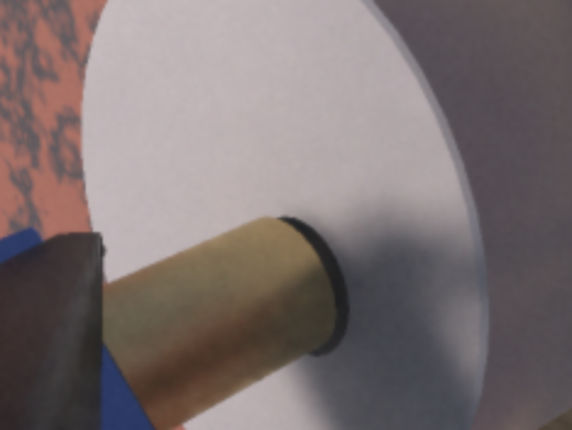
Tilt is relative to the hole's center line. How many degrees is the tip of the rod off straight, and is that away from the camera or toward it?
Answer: 4°, toward the camera
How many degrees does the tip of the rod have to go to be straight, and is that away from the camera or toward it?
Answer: 4°, away from the camera
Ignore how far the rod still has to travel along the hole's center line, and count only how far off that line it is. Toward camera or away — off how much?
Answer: 1 mm toward the camera.
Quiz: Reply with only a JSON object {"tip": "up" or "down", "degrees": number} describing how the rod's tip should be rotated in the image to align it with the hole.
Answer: {"tip": "down", "degrees": 6}
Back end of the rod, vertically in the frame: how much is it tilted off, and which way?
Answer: 6°, down
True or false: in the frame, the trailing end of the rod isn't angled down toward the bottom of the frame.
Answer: False
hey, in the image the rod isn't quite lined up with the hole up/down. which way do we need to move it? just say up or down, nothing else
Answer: down
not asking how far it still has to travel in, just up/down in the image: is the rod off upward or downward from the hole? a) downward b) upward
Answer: b
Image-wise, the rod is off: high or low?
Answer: High
